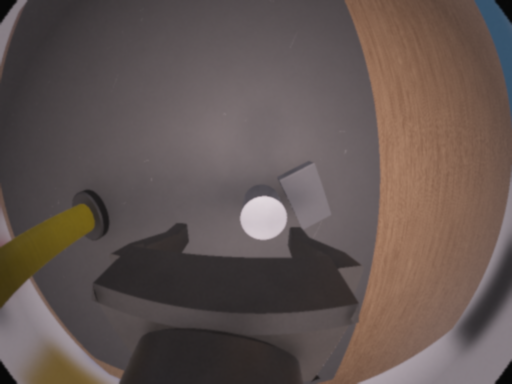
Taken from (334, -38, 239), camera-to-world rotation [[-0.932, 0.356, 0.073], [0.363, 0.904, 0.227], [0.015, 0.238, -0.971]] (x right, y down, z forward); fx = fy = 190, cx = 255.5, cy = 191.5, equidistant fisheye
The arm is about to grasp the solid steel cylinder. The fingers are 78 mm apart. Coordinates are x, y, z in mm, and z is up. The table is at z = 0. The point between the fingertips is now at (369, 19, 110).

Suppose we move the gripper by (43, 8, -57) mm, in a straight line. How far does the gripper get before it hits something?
About 63 mm
